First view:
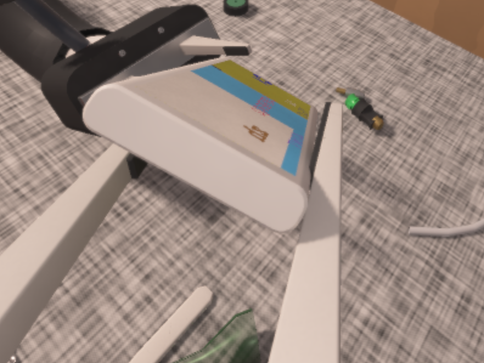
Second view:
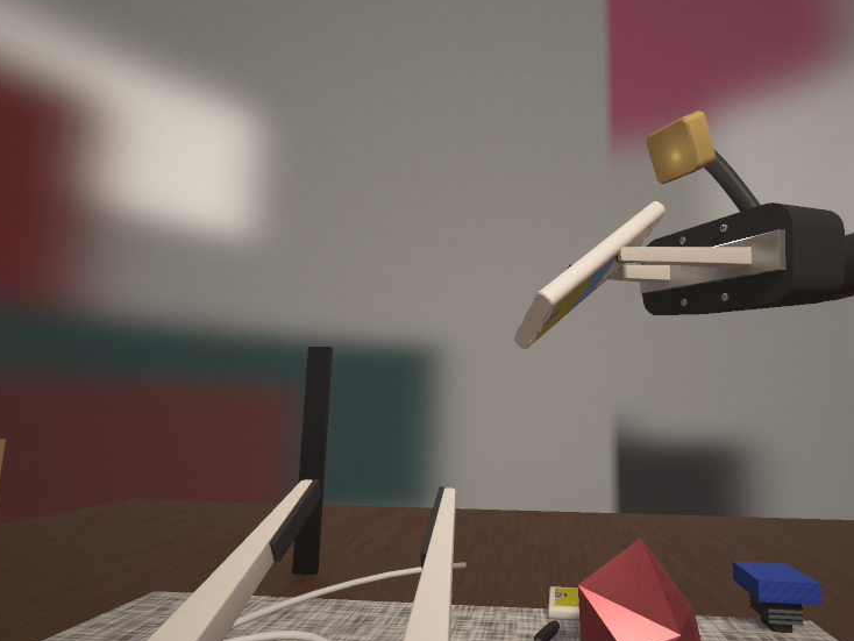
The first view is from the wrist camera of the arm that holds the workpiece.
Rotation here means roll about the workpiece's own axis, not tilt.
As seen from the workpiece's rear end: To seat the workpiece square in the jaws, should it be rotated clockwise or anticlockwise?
Anticlockwise
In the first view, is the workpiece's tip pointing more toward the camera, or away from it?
Away
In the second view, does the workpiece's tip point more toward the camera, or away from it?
Toward
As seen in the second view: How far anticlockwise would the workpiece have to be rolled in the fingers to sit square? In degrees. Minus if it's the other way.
-27
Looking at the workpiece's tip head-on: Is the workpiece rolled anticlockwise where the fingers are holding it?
Yes
